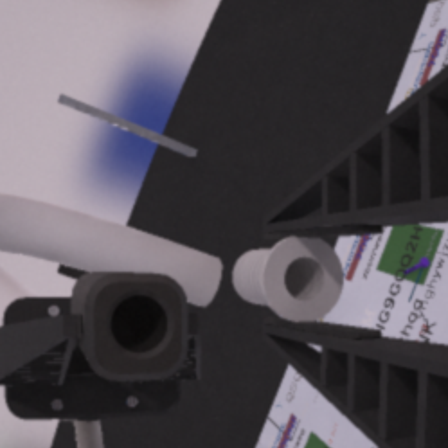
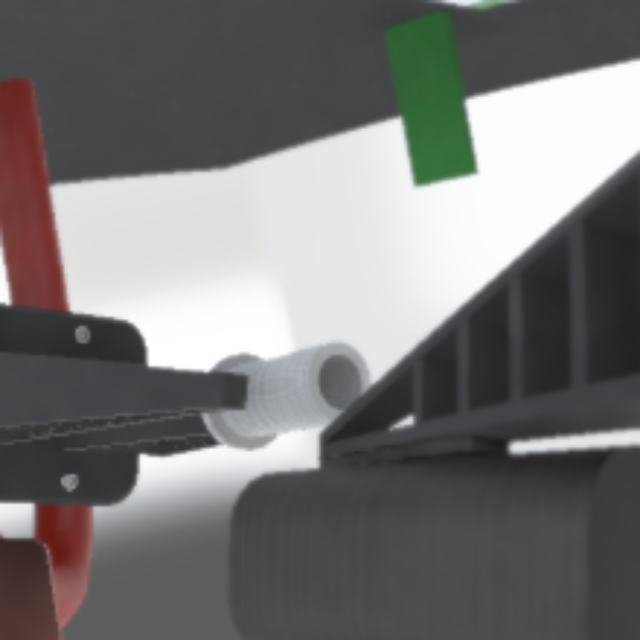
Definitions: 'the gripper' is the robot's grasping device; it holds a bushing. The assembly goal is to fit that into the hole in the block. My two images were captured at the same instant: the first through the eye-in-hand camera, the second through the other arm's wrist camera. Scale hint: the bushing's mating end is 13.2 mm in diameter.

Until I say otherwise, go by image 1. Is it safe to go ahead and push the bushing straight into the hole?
No. Shift the bushing 28.3 mm left and 11.4 mm down in the image. Then slide it straight in.
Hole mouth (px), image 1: [140, 324]
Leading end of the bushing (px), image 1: [258, 276]
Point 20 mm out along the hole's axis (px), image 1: [155, 332]
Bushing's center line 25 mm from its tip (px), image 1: [298, 278]
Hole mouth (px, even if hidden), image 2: [301, 559]
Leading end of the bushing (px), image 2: [340, 382]
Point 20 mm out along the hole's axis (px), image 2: [226, 557]
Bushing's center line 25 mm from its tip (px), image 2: [251, 400]
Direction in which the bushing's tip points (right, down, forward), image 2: [0.64, 0.01, -0.77]
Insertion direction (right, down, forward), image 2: [0.64, 0.02, -0.77]
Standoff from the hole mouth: 5.8 mm
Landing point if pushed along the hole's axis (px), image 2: [364, 378]
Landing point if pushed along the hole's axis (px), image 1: [250, 276]
